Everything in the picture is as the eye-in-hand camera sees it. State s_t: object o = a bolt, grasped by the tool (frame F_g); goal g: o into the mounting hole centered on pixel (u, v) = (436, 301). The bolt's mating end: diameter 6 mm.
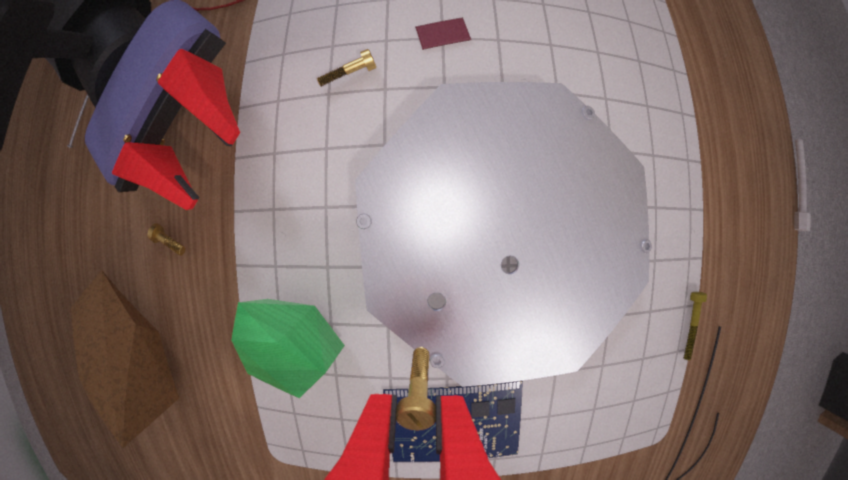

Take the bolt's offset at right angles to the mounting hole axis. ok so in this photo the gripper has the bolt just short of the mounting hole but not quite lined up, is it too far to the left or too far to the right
too far to the left
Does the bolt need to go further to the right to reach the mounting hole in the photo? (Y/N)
Y
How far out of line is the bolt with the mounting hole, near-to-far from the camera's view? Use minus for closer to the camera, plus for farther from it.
+11.9 mm
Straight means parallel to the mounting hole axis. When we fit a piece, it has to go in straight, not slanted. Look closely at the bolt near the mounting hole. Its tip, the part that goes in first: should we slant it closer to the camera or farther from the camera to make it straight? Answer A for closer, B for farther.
B
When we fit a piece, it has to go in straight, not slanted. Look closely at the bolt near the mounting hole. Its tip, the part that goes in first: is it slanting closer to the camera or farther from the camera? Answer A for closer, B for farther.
A
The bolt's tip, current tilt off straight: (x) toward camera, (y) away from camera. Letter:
x
